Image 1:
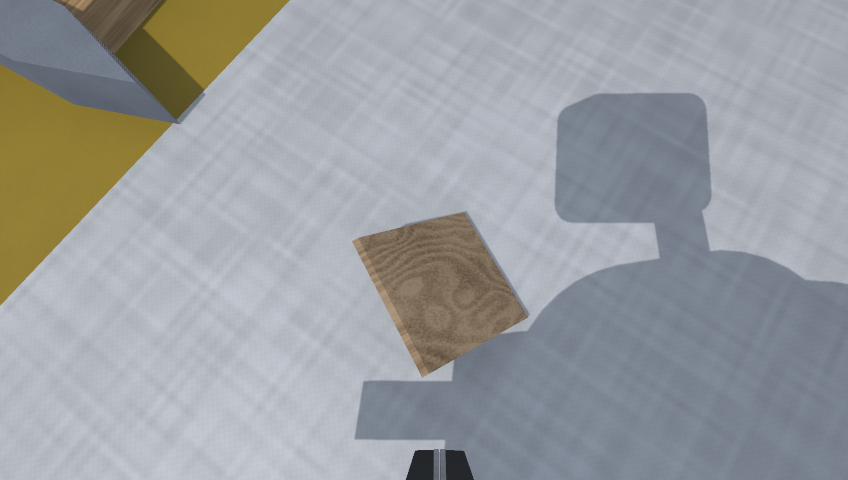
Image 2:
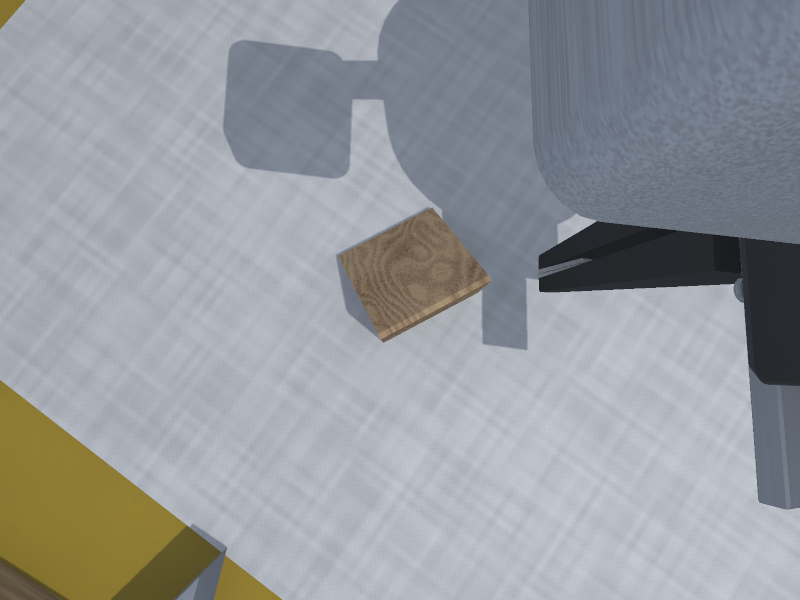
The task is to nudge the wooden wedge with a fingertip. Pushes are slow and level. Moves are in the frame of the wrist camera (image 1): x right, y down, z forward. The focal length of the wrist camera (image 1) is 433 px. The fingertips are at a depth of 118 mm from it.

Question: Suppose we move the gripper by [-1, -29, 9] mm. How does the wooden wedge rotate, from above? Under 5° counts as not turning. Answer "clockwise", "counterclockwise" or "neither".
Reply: neither

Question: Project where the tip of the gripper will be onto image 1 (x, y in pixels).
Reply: [435, 342]
